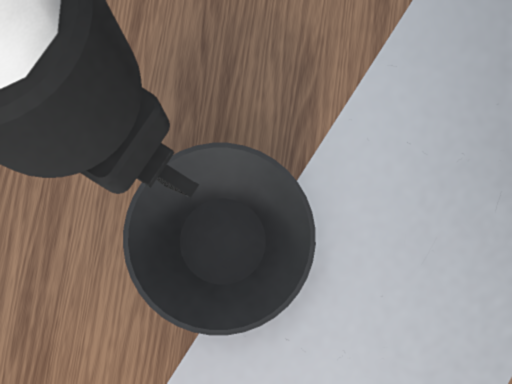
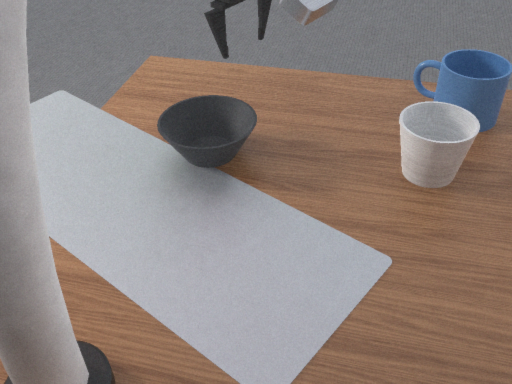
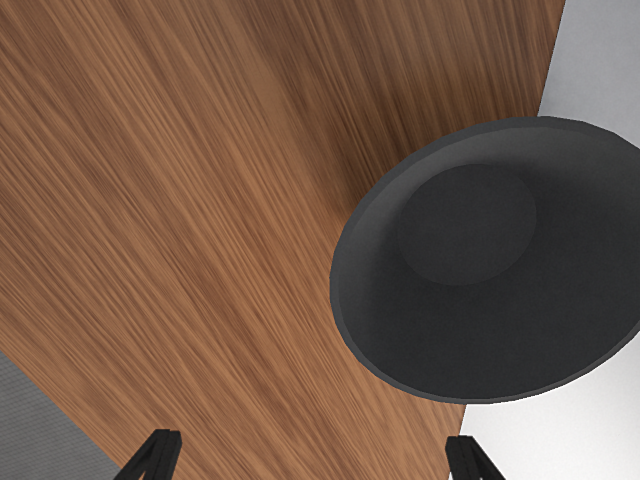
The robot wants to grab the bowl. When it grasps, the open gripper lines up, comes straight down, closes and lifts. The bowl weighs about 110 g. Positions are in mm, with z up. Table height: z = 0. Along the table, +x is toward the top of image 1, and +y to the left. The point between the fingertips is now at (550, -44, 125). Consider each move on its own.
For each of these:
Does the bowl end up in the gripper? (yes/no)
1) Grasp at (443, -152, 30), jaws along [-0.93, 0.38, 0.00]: no
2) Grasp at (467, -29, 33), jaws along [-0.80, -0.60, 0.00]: no
